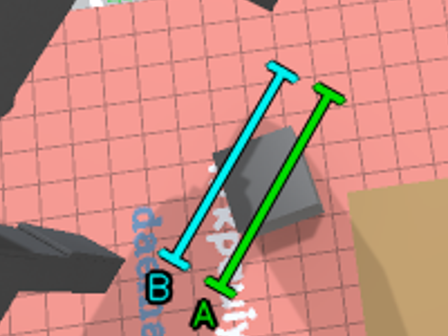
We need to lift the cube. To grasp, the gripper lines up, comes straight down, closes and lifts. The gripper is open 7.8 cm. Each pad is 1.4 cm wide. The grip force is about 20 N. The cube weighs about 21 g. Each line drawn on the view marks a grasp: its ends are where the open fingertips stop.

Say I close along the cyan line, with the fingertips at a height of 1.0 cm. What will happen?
It slips out as the fingers close.
